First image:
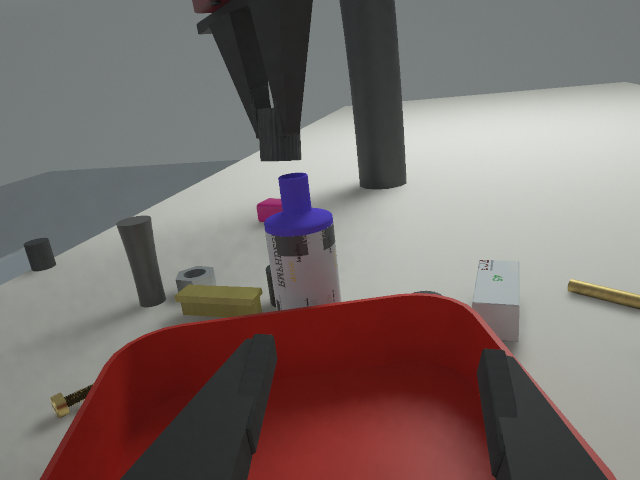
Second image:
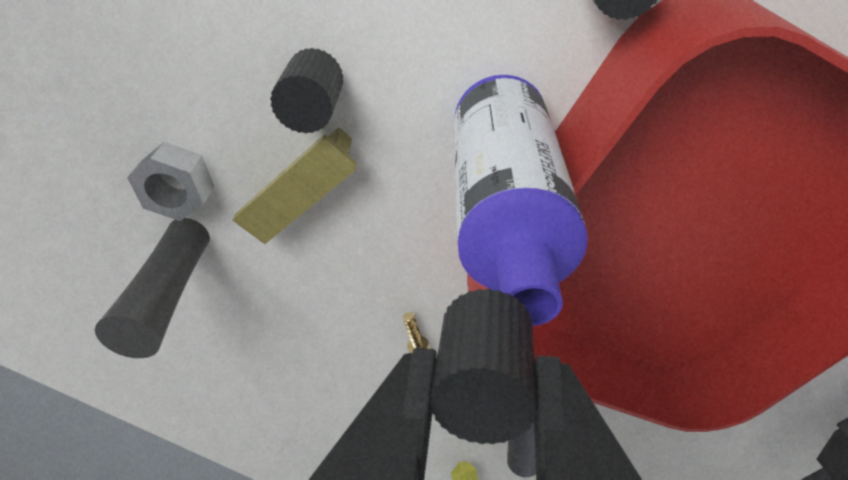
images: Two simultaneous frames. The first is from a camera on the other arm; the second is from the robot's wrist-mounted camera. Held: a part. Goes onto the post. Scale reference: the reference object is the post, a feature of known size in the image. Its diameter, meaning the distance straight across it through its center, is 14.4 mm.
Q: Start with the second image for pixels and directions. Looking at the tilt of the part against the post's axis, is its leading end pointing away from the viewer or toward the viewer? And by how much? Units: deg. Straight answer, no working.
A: 9.0° away
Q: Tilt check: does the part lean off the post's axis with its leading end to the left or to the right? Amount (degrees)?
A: 4.3° right
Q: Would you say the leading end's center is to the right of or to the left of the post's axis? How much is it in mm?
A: 11 mm left
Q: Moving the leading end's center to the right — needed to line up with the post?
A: yes
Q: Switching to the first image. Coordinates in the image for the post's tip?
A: (292, 175)
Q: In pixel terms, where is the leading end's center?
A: (281, 160)
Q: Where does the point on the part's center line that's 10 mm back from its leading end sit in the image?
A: (280, 140)
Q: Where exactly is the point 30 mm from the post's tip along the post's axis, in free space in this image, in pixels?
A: (284, 112)
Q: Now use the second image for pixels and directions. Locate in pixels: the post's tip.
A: (532, 306)
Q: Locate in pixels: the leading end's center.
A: (487, 325)
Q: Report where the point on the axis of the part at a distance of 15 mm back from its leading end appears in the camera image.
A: (484, 371)
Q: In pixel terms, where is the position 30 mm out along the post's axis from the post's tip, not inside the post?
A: (550, 416)
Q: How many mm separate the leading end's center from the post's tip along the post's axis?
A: 6 mm
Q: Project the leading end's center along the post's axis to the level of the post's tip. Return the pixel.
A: (485, 305)
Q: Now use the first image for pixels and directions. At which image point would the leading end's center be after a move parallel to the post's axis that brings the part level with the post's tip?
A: (282, 173)
